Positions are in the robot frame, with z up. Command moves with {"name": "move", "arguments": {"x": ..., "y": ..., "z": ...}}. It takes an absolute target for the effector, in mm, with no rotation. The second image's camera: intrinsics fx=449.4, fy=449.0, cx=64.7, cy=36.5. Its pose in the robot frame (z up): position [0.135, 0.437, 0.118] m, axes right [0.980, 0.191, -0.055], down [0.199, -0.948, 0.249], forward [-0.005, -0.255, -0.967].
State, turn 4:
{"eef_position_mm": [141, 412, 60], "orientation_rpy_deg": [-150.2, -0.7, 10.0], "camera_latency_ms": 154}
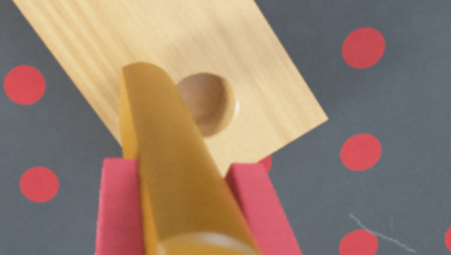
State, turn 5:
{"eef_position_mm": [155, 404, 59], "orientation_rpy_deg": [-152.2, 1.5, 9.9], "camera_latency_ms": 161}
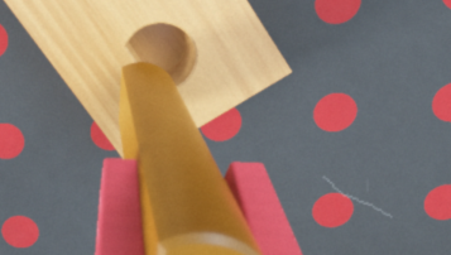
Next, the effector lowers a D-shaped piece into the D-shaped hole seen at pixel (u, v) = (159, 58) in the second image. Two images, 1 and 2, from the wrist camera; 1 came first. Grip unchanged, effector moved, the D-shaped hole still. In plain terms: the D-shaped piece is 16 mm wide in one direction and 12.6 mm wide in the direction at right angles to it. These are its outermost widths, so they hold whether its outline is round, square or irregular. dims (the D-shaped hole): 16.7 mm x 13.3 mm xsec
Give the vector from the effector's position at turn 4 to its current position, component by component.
[14, -8, -1]

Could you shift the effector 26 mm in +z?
{"name": "move", "arguments": {"x": 155, "y": 404, "z": 85}}

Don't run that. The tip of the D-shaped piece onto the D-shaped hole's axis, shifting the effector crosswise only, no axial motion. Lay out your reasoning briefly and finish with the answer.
Now at [155, 404, 59]
Move by [3, 8, 0]
x: 155 + 3 = 158
y: 404 + 8 = 412
z: 59 + 0 = 59
So: {"name": "move", "arguments": {"x": 158, "y": 412, "z": 59}}
